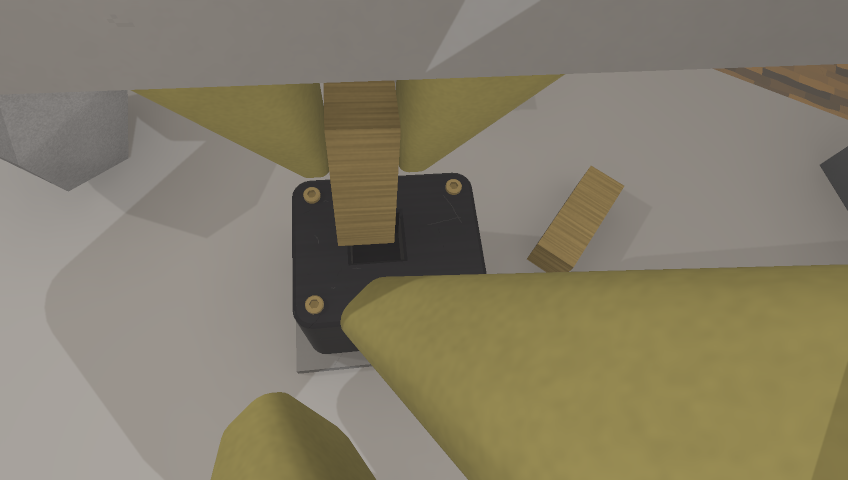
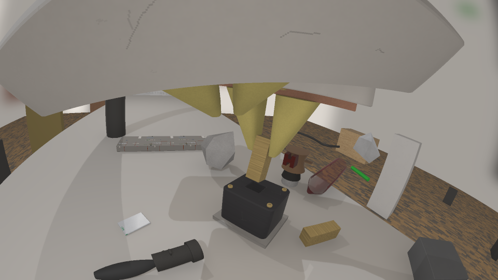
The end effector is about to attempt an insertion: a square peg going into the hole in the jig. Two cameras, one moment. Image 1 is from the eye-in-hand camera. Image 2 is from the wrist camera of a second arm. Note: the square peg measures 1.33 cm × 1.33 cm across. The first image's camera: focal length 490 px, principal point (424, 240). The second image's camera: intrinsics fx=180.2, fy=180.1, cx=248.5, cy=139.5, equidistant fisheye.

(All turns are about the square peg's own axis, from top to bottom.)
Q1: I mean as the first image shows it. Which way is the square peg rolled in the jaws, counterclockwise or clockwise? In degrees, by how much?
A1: 0°

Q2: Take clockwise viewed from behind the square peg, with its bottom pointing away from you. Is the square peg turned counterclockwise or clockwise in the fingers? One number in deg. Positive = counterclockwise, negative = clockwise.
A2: 0
